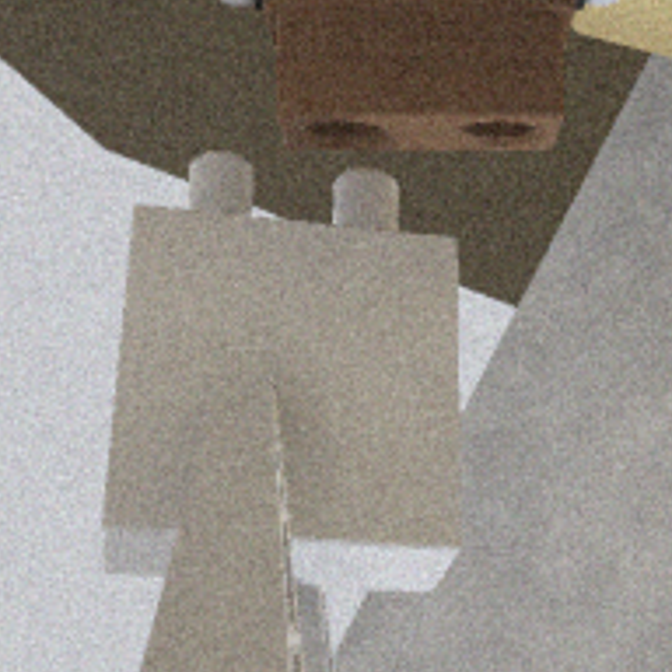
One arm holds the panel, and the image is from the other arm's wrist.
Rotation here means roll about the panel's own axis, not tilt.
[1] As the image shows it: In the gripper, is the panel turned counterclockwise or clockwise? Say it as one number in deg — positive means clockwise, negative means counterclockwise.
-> +16
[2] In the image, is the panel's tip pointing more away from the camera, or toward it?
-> away
